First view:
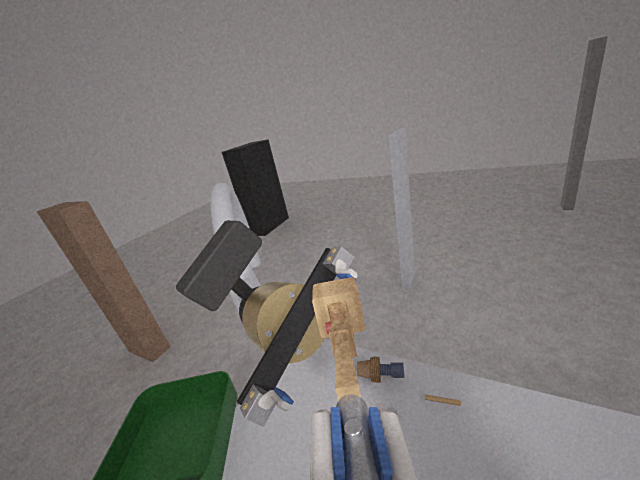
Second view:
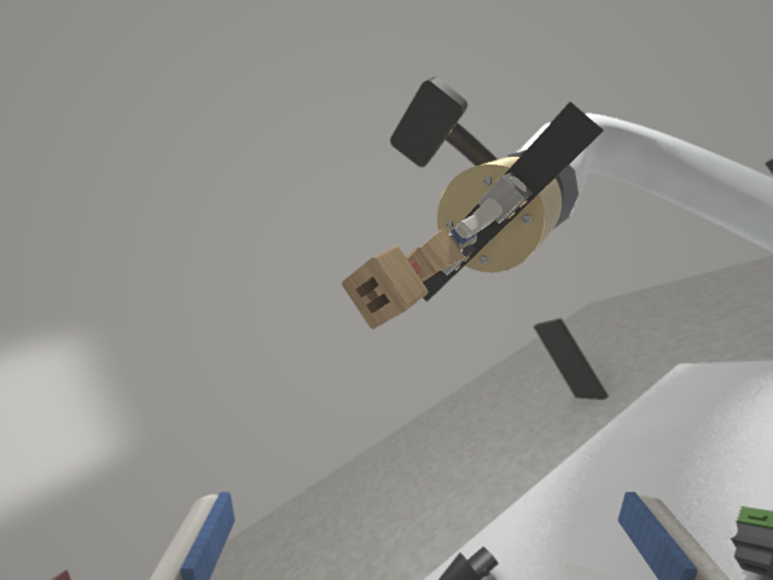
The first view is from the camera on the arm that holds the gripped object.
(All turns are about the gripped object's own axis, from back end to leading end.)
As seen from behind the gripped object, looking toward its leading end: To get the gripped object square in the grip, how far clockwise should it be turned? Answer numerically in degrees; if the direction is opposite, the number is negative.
12
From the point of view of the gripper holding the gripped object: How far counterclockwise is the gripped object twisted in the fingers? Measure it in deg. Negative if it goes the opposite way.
12
